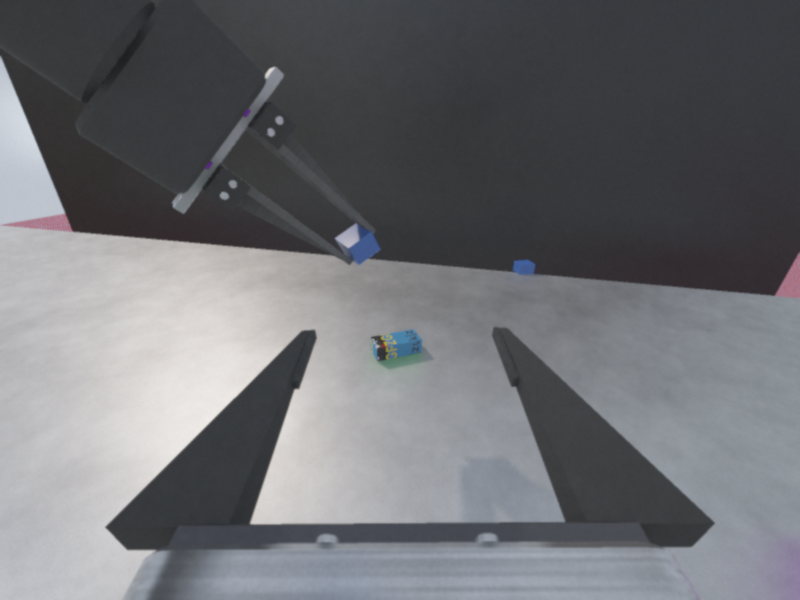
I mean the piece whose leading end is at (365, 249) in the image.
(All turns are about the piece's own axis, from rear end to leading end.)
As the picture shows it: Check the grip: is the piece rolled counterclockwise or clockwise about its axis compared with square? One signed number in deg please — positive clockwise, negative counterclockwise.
19.6
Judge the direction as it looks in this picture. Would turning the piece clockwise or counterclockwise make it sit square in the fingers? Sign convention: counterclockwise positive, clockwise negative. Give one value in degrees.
19.6
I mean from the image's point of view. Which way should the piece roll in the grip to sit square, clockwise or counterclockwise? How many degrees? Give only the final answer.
19.6° counterclockwise
